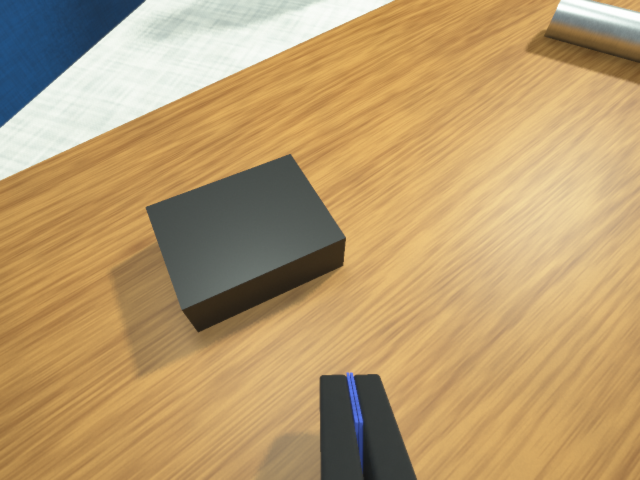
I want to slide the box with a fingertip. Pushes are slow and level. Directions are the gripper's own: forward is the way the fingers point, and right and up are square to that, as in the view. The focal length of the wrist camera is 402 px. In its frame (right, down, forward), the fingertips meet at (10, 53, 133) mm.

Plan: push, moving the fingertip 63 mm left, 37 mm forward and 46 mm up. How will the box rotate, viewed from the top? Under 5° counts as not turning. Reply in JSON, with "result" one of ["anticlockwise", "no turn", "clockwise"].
{"result": "clockwise"}
